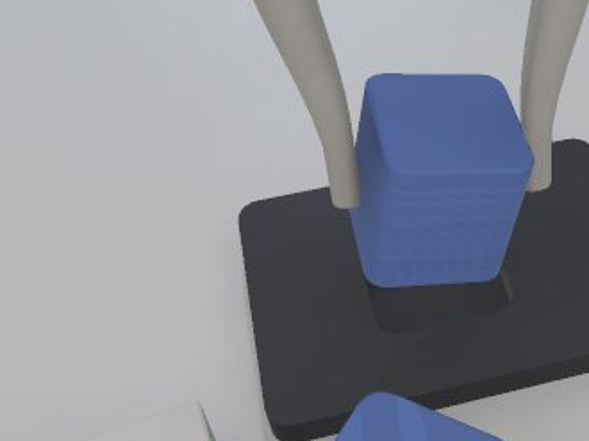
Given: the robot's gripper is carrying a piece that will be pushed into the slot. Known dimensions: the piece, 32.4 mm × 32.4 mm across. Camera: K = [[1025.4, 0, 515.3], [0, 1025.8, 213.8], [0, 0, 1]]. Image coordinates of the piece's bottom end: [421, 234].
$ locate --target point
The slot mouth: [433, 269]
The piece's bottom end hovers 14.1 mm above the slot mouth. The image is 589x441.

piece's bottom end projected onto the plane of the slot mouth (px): [425, 271]
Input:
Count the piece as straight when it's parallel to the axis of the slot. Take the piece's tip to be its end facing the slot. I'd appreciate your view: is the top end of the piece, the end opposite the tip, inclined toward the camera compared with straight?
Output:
No
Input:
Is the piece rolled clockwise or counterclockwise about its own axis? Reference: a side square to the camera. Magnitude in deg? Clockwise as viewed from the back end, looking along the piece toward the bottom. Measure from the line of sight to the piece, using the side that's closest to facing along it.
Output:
counterclockwise, 22 degrees
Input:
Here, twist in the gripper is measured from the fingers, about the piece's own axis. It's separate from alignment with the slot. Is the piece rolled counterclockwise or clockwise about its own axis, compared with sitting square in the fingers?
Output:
counterclockwise
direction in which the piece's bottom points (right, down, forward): [-0.23, 0.70, 0.68]
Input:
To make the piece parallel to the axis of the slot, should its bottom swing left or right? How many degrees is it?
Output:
right, 13 degrees
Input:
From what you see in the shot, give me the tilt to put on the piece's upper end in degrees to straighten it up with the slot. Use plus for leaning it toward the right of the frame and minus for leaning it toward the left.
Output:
-13°
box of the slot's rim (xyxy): [354, 207, 517, 338]
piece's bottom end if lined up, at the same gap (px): [430, 232]
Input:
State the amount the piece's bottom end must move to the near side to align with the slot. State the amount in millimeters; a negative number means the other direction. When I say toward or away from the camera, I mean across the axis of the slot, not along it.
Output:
-0.6
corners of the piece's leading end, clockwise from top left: [347, 191], [467, 187], [499, 279], [369, 288]
